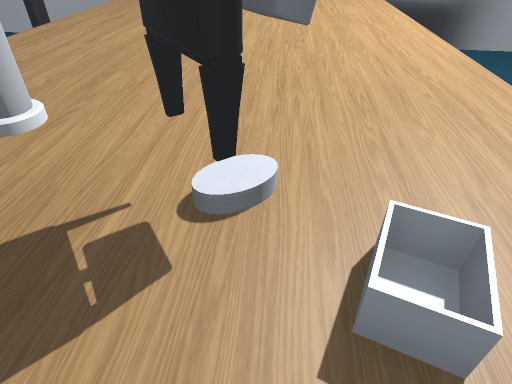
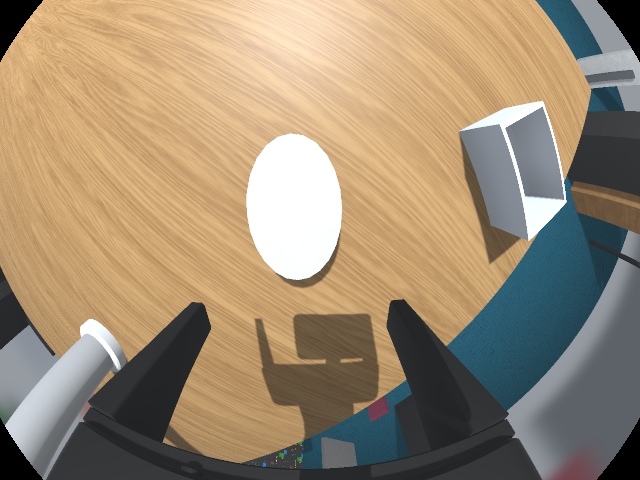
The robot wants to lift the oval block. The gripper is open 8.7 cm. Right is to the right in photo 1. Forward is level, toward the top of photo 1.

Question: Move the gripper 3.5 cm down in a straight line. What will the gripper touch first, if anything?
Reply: Nothing
